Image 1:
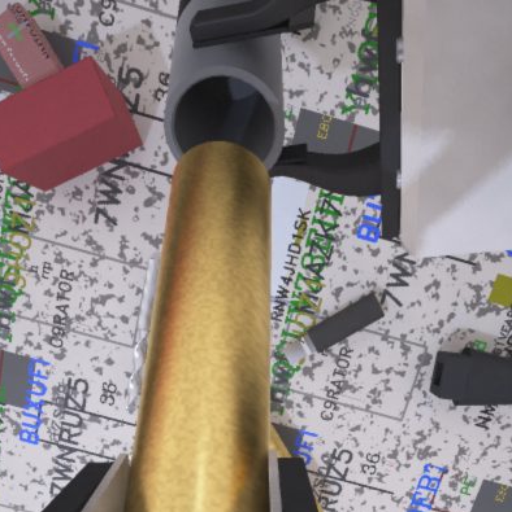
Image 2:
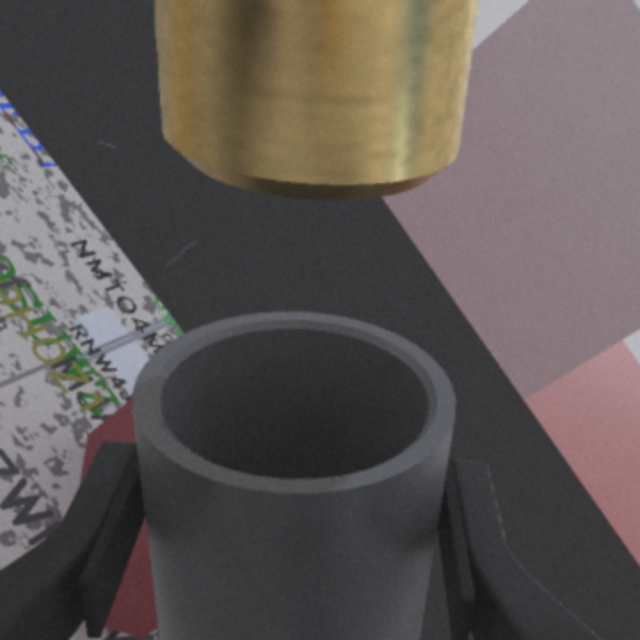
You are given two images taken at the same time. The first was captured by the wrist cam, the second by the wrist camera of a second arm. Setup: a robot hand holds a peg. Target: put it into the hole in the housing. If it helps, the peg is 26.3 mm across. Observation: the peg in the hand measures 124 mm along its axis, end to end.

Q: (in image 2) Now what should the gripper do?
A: It's lined up and straight, so slide it straight in.
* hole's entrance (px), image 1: (224, 132)
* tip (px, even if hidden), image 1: (222, 185)
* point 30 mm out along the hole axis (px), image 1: (222, 198)
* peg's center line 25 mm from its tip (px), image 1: (217, 249)
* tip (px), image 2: (312, 156)
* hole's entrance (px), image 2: (297, 388)
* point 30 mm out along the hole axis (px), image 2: (303, 106)
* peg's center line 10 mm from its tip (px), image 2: (316, 37)
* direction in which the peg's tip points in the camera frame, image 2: [-0.09, 0.82, 0.57]
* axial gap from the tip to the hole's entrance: 25.8 mm
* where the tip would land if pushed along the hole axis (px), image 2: (305, 390)
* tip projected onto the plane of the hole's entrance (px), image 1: (224, 128)
